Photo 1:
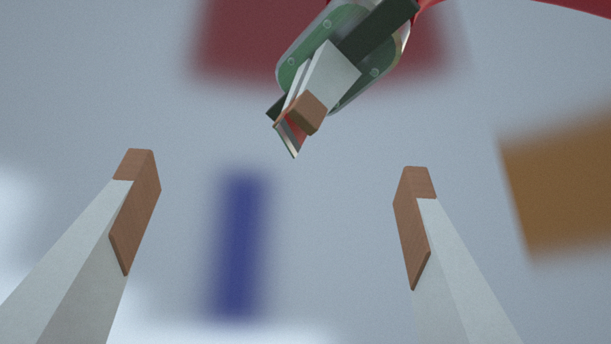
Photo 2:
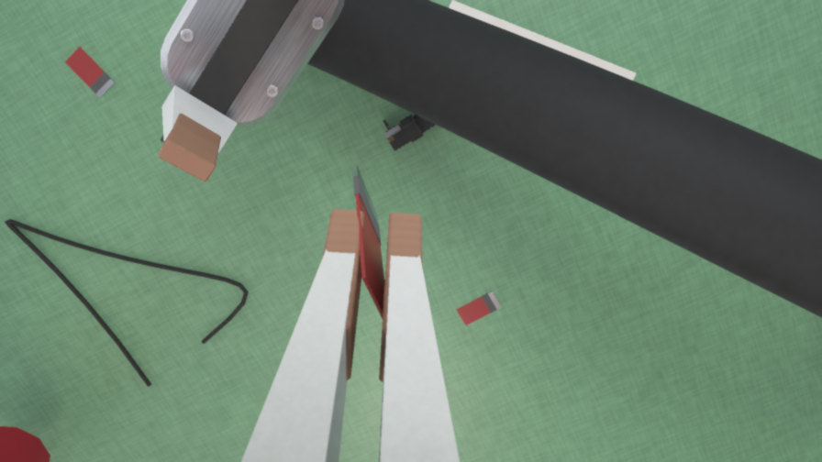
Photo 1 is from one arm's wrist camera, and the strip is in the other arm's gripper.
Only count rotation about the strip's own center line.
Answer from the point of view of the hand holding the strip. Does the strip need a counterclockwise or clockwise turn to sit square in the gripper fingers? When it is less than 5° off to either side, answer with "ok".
clockwise
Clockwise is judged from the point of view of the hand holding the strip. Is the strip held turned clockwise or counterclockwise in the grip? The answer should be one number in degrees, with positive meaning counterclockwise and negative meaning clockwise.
18
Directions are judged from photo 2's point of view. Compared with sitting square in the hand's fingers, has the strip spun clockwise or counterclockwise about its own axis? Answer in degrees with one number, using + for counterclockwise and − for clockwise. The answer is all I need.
18
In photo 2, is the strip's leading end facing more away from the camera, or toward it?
away
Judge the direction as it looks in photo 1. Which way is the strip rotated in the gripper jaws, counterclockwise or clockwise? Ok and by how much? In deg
clockwise, 18°
